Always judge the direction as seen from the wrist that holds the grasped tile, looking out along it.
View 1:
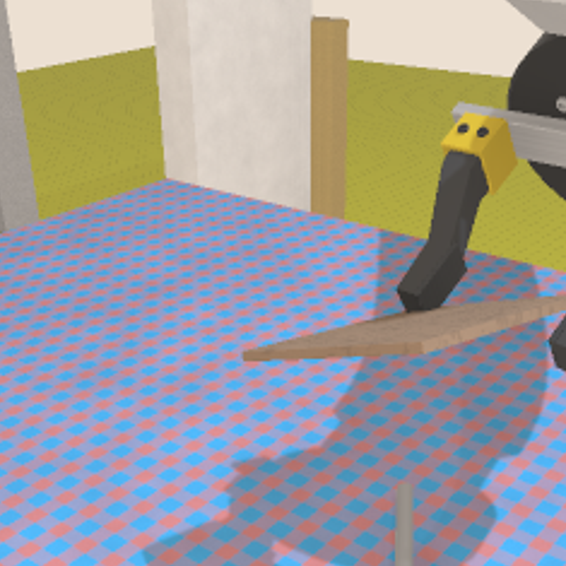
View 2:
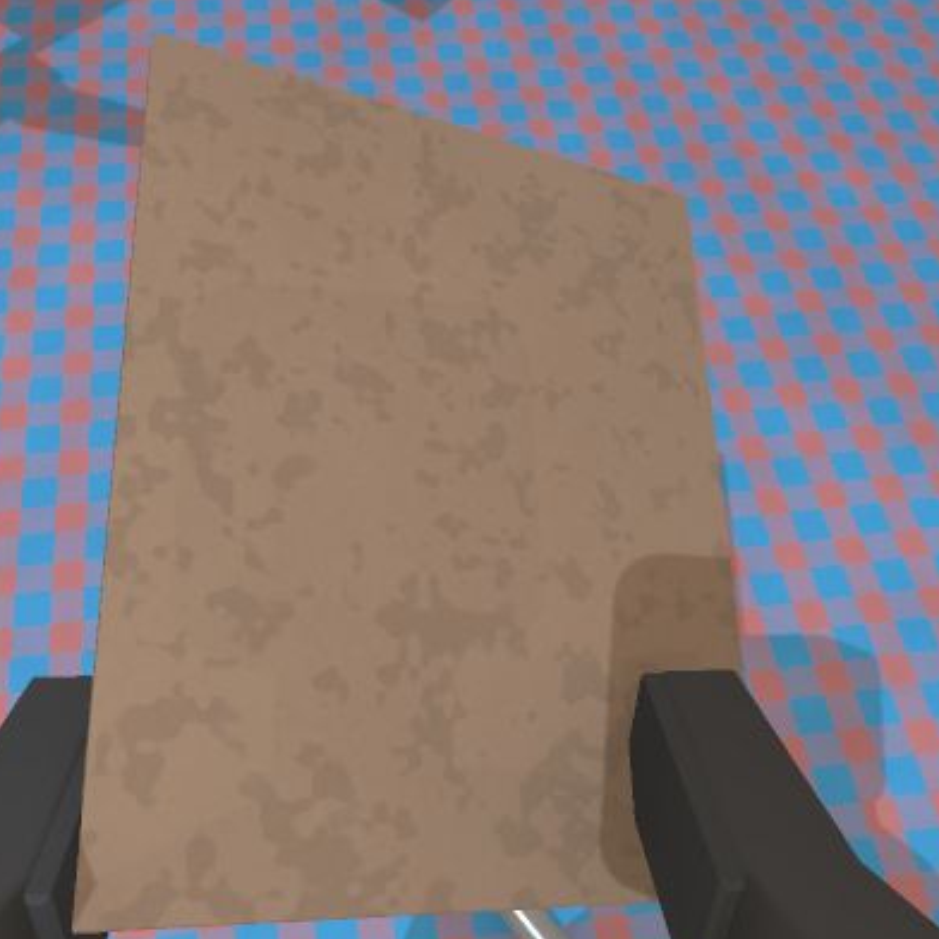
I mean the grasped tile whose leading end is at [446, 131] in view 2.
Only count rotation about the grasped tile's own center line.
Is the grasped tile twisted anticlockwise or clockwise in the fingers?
clockwise
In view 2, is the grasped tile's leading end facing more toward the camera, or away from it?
away
